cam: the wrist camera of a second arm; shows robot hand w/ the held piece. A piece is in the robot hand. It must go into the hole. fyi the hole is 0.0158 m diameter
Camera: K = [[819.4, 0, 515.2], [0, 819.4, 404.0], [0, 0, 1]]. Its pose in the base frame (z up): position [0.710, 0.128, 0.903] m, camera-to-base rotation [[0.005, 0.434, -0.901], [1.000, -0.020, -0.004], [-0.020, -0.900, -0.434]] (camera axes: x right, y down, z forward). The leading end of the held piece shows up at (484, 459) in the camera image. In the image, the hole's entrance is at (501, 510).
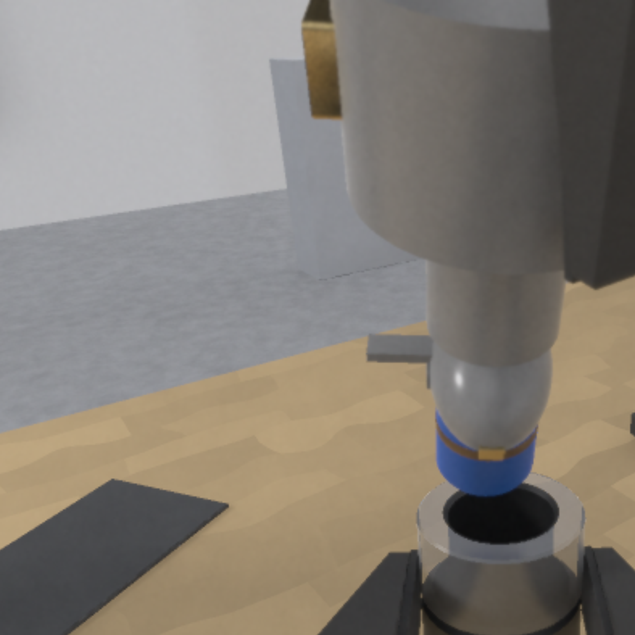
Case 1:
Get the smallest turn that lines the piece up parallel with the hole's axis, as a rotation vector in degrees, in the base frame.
[4, -20, 0]
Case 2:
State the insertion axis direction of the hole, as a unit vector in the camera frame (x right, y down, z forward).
[0.00, 0.90, 0.44]
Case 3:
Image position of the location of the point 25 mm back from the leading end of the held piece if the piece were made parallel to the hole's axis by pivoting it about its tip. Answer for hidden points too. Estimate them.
(482, 290)
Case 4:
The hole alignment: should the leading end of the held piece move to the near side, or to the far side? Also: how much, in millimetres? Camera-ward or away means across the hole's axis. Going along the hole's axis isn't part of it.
0 mm
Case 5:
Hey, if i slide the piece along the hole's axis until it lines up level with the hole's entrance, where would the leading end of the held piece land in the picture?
(485, 512)
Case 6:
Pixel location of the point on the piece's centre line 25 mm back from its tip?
(493, 324)
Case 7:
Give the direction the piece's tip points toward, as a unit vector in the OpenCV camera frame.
[-0.07, 0.70, 0.71]
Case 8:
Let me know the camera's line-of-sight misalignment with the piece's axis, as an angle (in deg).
41°
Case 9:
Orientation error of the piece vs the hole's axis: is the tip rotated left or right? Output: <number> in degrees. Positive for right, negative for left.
-3
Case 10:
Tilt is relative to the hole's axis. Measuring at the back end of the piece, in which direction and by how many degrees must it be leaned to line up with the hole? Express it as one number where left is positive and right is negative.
+3°
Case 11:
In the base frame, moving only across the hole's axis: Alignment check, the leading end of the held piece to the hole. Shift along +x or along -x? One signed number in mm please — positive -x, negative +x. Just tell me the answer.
0
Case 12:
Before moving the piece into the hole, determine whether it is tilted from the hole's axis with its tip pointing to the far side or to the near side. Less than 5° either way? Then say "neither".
far side
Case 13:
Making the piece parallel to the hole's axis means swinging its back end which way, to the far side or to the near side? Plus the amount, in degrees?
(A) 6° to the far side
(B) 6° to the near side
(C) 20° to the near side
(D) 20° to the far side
D
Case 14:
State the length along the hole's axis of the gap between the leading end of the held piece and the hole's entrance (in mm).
9 mm
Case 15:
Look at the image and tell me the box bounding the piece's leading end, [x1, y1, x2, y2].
[438, 425, 530, 495]
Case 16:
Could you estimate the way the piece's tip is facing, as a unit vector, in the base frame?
[-0.34, -0.09, -0.94]
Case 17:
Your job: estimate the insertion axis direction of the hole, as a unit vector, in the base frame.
[0.00, -0.02, -1.00]
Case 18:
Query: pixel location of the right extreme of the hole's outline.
(554, 509)
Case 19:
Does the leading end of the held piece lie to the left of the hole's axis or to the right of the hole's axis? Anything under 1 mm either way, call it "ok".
left
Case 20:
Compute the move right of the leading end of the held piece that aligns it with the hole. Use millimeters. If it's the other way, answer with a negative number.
2
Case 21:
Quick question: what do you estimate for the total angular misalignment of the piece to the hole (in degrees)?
20°
